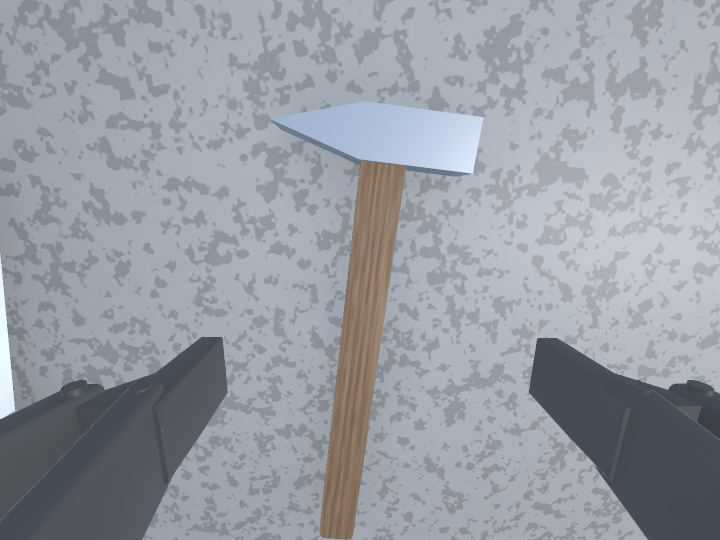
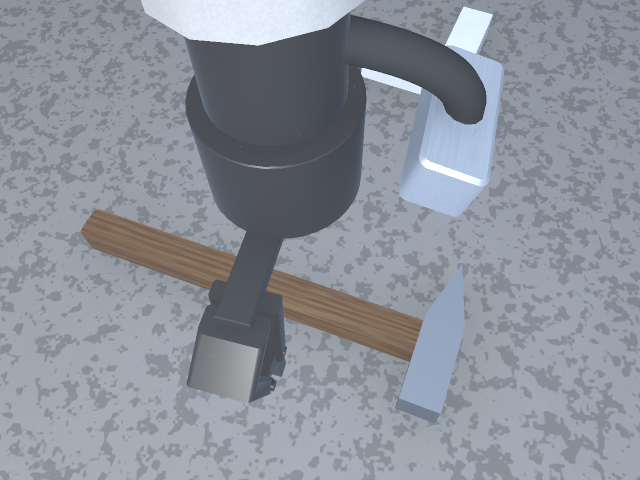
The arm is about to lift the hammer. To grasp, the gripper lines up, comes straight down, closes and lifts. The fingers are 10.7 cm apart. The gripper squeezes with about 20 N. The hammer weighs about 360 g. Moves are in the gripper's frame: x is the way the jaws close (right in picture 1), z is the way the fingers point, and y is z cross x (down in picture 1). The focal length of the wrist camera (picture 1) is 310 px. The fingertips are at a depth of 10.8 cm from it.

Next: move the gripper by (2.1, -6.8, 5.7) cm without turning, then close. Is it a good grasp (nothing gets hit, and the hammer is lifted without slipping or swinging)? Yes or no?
Yes

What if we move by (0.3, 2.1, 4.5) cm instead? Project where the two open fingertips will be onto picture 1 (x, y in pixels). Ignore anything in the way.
(272, 354) and (483, 355)

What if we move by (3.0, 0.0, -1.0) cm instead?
(308, 383) and (642, 383)
